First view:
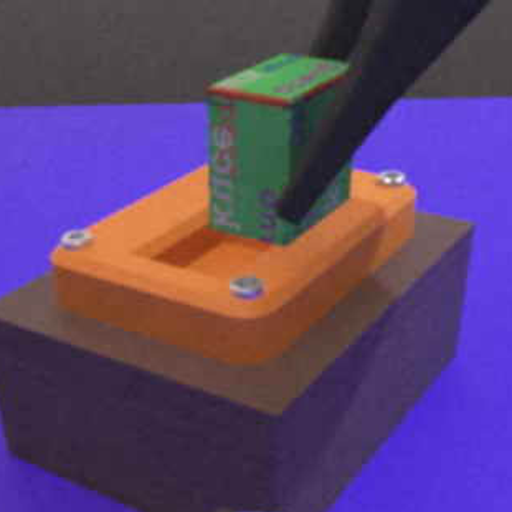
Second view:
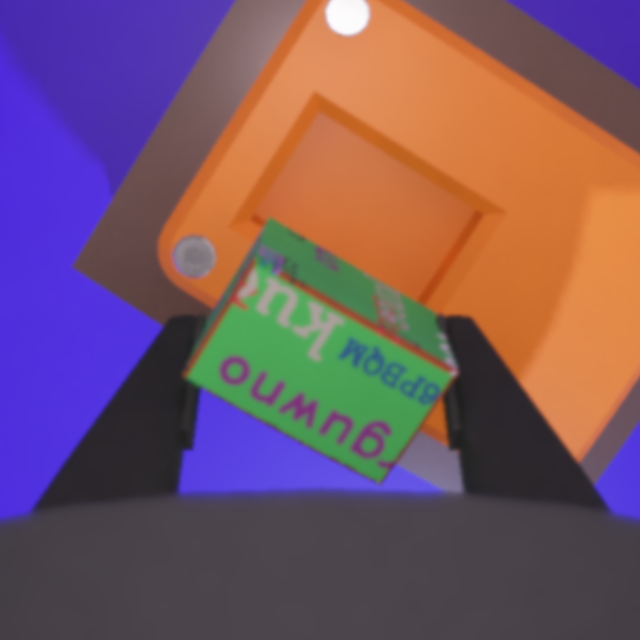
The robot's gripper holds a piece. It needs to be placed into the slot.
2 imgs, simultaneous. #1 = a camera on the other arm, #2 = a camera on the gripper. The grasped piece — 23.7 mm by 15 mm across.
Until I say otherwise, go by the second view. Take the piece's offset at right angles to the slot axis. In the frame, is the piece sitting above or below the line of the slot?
Below

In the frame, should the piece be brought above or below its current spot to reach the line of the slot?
Above

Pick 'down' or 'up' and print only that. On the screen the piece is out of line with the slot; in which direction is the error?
down

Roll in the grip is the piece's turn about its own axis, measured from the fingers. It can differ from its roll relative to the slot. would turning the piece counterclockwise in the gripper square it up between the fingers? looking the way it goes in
yes

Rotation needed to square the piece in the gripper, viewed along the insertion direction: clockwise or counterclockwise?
Counterclockwise

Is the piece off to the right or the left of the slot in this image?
The left

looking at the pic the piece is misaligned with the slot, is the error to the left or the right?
to the left

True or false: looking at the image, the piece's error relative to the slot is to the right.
False
